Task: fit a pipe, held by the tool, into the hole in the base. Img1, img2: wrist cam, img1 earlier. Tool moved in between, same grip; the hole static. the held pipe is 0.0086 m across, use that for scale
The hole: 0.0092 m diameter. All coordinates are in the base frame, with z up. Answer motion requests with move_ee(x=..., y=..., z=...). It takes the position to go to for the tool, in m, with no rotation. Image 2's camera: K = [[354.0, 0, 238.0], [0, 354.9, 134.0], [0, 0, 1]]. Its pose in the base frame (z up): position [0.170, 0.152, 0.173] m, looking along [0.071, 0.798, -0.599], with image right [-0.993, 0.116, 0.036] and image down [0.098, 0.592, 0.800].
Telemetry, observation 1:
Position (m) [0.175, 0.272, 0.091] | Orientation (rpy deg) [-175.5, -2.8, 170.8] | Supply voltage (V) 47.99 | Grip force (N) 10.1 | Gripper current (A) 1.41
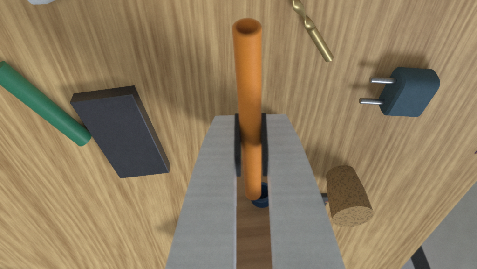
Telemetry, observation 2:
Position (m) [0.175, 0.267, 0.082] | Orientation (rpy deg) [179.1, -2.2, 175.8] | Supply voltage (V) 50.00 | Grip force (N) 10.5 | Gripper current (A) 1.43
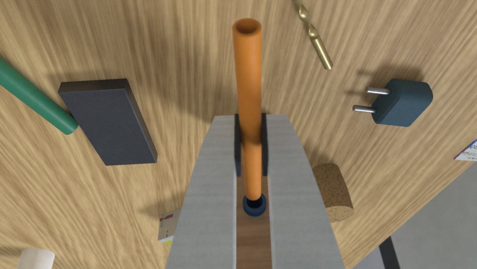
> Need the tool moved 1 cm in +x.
move_ee(x=0.185, y=0.267, z=0.082)
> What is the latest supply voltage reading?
50.00 V
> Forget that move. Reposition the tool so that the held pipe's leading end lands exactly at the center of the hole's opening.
move_ee(x=0.175, y=0.276, z=0.083)
